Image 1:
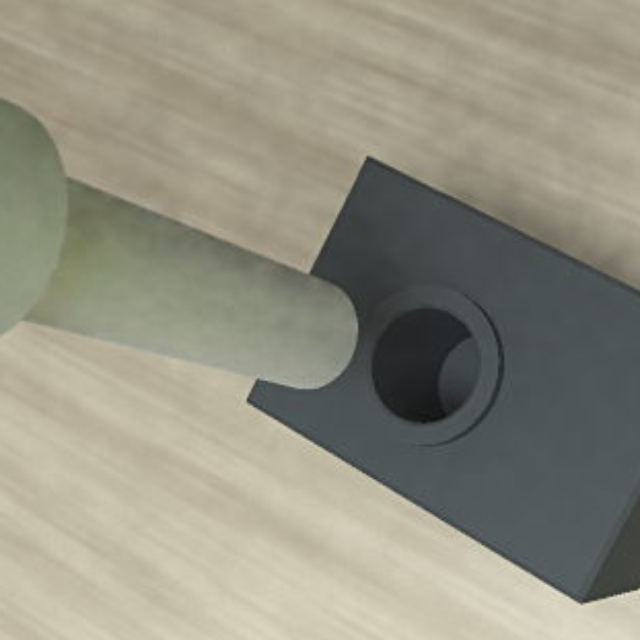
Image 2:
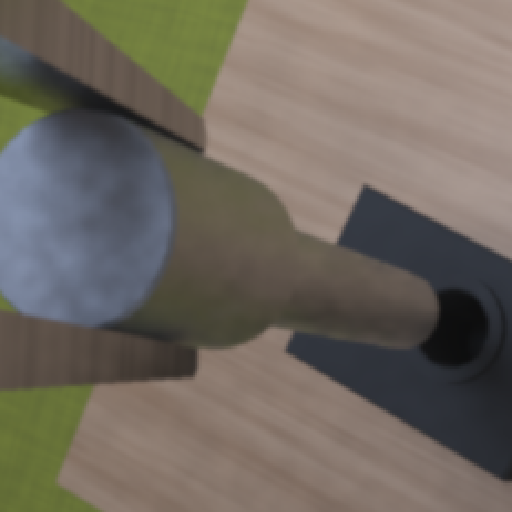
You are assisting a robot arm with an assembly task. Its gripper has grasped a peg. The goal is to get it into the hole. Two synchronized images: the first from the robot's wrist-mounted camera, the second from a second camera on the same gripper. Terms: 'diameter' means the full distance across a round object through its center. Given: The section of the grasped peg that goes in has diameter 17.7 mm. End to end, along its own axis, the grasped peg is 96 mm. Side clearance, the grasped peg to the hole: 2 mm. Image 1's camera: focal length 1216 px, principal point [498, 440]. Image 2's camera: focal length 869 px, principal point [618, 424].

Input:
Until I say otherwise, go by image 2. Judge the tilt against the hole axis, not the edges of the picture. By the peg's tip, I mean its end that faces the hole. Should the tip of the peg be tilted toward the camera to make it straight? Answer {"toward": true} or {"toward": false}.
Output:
{"toward": true}
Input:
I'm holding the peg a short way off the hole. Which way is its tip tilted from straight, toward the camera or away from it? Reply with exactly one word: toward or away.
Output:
away
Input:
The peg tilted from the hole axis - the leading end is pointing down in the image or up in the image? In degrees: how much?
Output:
up, 1°
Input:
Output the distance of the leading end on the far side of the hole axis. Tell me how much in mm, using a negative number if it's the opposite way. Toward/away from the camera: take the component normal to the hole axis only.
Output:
-4.9
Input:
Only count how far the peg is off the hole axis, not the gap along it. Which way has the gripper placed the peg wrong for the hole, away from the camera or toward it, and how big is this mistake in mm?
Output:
Toward the camera, 4.9 mm.
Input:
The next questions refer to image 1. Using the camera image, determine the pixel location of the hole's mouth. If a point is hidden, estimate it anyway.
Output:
[422, 365]
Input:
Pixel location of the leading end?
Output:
[309, 334]
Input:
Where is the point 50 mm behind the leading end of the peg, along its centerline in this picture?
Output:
[85, 261]
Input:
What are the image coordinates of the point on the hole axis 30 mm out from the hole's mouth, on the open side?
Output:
[351, 343]
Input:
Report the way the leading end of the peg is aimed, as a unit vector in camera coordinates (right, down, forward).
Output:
[0.41, 0.10, 0.91]
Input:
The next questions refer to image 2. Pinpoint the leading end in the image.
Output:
[402, 310]
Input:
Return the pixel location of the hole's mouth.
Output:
[450, 328]
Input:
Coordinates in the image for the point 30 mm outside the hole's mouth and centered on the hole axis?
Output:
[394, 311]
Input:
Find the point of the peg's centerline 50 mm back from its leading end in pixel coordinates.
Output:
[280, 277]
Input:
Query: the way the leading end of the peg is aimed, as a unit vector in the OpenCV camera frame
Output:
[0.18, -0.01, 0.98]
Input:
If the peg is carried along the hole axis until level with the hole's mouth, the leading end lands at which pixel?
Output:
[467, 330]
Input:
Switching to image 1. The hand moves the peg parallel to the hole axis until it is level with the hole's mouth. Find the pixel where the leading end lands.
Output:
[399, 361]
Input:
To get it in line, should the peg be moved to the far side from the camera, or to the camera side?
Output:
To the camera side, 4.9 mm.
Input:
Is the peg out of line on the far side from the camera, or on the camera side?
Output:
On the far side from the camera, 4.9 mm.
